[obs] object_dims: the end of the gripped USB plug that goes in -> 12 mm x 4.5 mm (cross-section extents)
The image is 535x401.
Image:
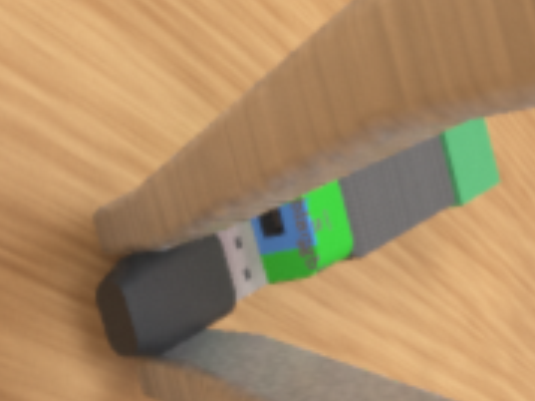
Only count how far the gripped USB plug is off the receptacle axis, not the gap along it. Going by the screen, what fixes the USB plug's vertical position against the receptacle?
Bring it higher

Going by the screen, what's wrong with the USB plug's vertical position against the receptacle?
It's low

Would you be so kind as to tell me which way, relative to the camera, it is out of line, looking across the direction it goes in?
Away from the camera
